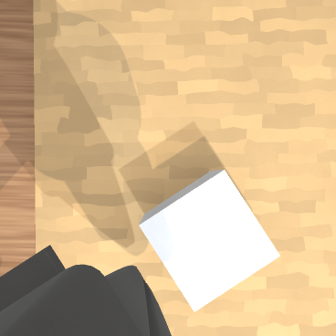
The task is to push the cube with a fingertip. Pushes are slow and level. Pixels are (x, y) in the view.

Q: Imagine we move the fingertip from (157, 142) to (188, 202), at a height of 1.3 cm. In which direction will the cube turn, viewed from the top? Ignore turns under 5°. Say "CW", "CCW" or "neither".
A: neither
